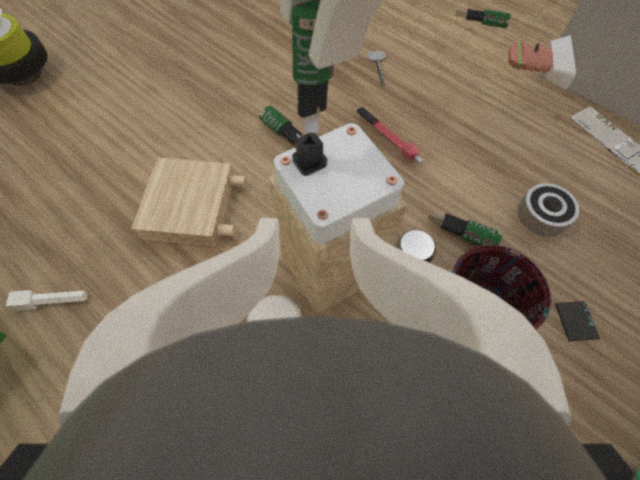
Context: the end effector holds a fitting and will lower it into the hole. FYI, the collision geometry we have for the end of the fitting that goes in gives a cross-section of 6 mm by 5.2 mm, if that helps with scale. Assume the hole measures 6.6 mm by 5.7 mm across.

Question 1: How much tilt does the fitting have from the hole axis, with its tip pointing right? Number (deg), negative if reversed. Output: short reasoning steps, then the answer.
Tip at (311, 130)
50 mm back along its center line: (315, 17)
If it were straight, that would be at (309, 26)
The difference has a component of 6.5 px right
At about 2.91 px/mm, that's 6.5 / 2.91 = 2.2 mm
Its top leans asin(2.2 / 50) = 3° that way, so its tip points left
So: -3

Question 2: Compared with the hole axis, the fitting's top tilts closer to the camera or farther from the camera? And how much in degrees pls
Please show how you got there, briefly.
If it were straight, the fitting would be seen about 43° from end-on
It's seen about 49° from end-on
Its top leans 49 - 43 = 6° farther from the camera, so its tip points closer to the camera
So: 6° farther

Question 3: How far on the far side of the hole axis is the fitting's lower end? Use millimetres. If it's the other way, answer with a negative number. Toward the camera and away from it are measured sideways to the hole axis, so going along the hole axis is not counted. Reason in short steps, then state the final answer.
Tip at (311, 130), hole at (309, 141)
Gap along the axis ≈ 6.4 mm
Pushed straight in, it lands at (311, 139)
Its miss has a component of 1.1 px farther from the camera
Scale that way ≈ 1.67 px/mm
Offset = 1.1 / 1.67 = 0.7 mm
So: 0.7
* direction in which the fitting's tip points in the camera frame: [-0.03, 0.56, 0.83]
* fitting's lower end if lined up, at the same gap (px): (308, 131)
